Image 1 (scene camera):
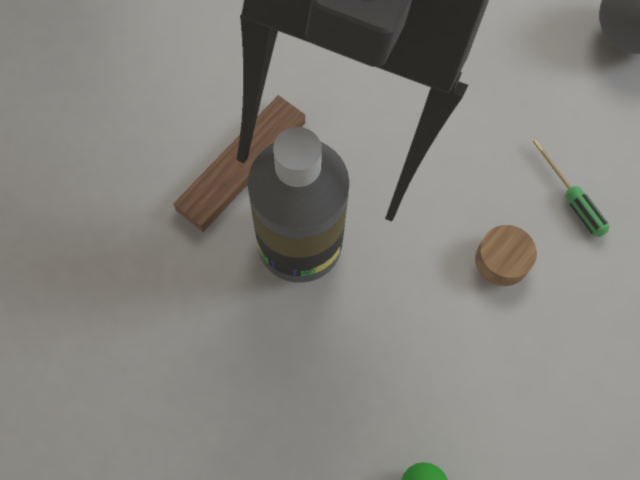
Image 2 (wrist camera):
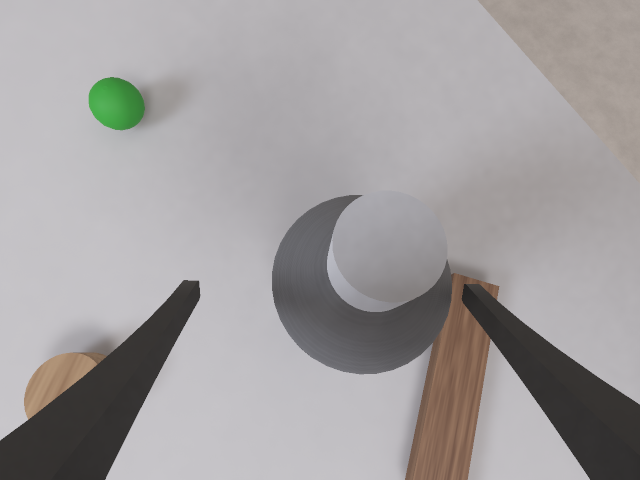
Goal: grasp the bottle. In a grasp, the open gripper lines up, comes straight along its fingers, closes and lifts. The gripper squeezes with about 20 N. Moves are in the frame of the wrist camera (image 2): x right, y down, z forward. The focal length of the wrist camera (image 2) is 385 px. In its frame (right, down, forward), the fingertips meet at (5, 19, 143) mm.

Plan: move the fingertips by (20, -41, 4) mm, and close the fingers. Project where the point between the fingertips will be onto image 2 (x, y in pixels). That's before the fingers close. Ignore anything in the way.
(385, 181)

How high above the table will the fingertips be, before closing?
109 mm

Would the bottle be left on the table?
No

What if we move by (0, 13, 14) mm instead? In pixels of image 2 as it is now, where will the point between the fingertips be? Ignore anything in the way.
(331, 315)

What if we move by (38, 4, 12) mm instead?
(424, 296)
